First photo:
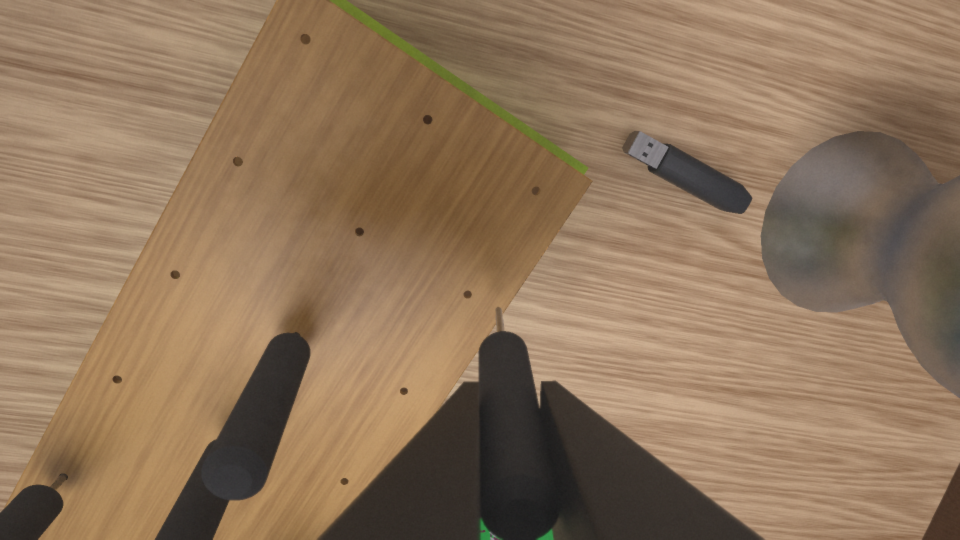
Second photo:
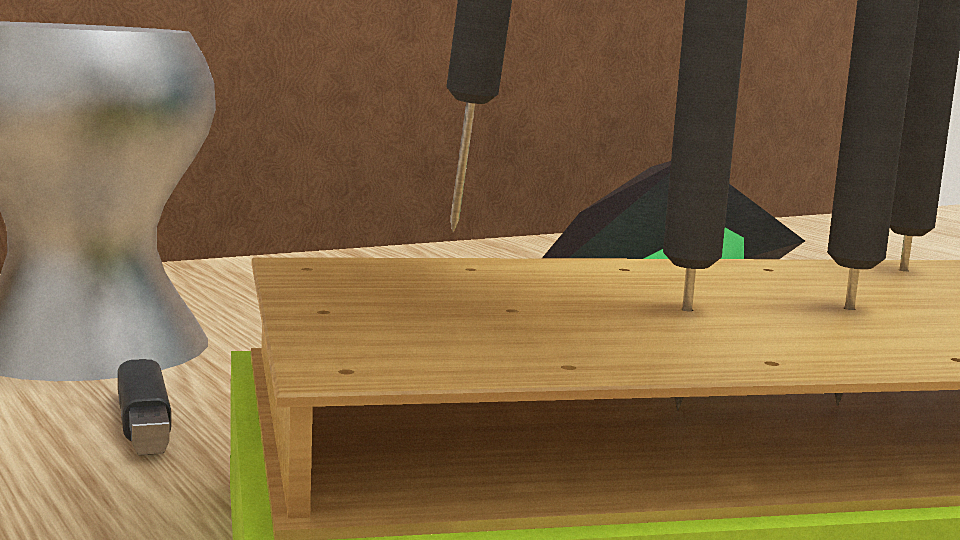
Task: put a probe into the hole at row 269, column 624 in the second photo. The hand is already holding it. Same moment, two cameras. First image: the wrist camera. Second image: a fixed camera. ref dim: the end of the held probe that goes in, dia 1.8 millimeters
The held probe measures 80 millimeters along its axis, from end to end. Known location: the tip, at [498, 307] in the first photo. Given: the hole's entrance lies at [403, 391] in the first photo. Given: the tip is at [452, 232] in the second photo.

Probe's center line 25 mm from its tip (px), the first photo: [502, 345]
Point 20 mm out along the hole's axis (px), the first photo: [404, 430]
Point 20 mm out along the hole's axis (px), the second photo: [632, 174]
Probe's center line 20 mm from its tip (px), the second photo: [466, 136]
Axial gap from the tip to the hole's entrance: 6.3 mm
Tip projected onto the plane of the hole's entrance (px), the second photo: [451, 262]
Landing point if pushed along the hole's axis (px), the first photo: [494, 299]

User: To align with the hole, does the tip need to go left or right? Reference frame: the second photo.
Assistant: Right

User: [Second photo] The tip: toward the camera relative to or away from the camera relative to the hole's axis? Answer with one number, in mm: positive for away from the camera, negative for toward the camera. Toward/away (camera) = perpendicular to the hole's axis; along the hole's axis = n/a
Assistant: -3.5

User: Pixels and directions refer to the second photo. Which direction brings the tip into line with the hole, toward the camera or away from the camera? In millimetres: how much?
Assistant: 3.5 mm away

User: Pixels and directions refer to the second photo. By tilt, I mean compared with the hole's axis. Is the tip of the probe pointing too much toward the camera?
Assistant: No

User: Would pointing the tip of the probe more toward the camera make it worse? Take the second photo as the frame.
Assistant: No

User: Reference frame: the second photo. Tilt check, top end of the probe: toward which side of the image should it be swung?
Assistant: Left

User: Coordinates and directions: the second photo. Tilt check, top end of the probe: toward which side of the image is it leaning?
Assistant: Right

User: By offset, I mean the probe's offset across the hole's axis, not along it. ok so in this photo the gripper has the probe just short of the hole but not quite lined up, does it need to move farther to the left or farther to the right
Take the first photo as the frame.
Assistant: farther to the left

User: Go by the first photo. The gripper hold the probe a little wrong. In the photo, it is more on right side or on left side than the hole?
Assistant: Right side

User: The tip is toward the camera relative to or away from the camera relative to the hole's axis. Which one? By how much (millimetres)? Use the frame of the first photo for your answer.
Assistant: 21.3 mm toward

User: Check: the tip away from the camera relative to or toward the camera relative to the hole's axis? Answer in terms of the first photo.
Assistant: Toward
